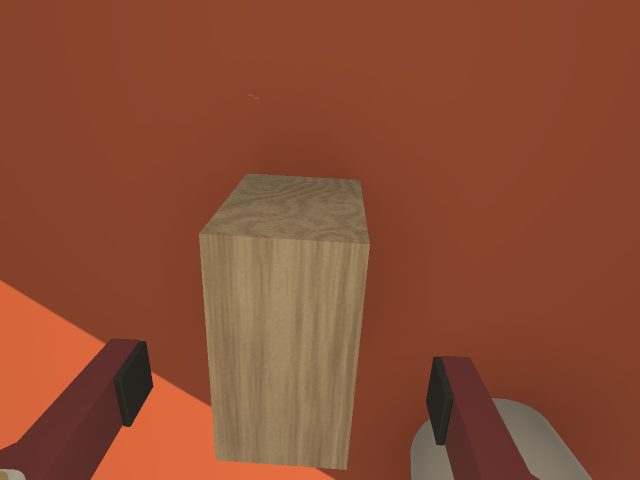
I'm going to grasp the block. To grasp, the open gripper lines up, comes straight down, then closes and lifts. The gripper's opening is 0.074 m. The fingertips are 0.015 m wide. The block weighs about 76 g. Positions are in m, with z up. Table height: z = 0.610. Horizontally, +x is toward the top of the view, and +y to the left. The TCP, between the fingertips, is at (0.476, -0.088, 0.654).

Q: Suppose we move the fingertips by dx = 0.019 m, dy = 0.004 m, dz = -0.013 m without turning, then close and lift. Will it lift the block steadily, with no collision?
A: Yes

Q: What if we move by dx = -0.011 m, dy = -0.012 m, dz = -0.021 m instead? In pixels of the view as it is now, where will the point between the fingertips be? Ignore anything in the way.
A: (335, 353)
